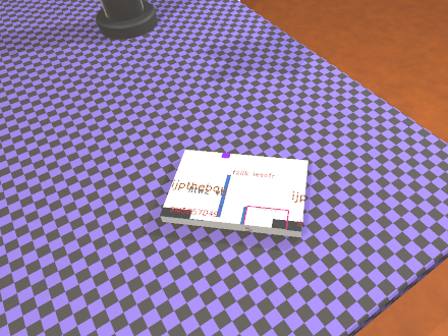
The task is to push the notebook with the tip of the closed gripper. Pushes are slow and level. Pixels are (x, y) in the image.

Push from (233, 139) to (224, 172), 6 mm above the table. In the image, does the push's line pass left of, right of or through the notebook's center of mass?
Left of it

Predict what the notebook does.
It slides, and turns counterclockwise by about 15° (seen from above).
